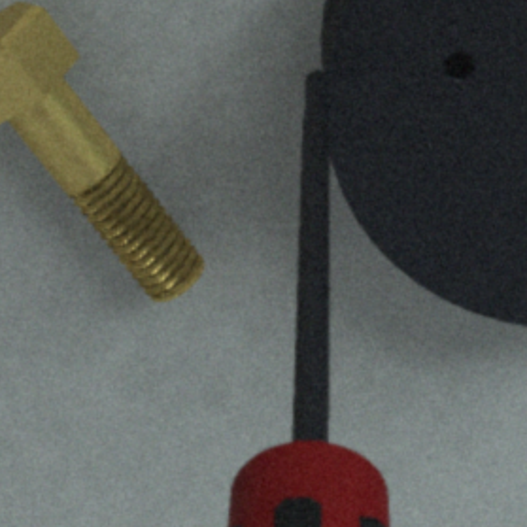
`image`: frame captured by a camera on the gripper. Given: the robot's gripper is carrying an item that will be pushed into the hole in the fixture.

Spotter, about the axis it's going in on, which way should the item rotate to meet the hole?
Counterclockwise
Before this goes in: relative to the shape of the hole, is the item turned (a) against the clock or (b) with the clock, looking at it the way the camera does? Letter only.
b
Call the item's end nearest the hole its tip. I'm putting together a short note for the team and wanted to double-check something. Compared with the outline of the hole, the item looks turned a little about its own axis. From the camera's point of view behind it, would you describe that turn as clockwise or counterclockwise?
Clockwise
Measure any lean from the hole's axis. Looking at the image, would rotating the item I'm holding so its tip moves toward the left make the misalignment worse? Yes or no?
No
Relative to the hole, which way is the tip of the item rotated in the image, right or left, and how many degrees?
Right, 3 degrees
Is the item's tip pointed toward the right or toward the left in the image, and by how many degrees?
Toward the right, 3°
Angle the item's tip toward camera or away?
away
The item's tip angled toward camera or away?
toward
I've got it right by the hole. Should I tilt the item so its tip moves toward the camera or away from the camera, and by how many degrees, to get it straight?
Tip away from the camera, 5°
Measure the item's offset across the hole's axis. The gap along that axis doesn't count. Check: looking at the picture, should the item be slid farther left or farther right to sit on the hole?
Farther right
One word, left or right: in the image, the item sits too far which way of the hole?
left
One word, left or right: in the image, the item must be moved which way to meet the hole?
right
